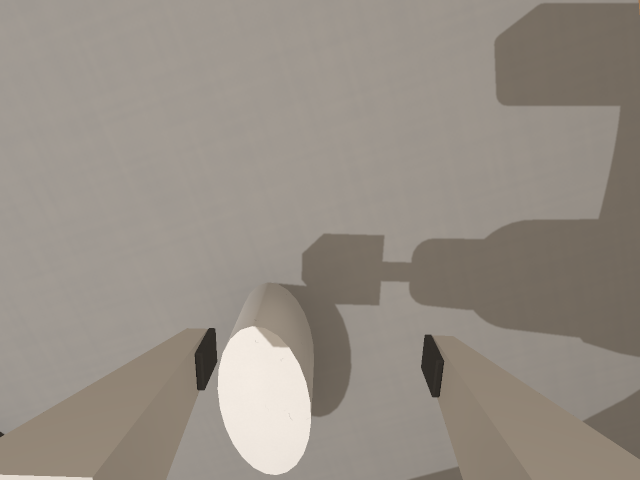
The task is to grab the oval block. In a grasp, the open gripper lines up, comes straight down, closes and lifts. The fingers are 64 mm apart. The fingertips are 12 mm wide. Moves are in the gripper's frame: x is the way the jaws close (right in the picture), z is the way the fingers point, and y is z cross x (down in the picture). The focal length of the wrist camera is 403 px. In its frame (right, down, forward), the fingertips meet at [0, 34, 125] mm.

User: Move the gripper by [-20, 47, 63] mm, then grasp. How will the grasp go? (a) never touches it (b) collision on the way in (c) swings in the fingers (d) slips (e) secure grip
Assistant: e

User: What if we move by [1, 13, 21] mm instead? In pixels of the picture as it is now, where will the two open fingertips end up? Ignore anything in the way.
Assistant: [236, 345] and [408, 350]

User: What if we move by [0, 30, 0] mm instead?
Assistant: [221, 424] and [413, 429]
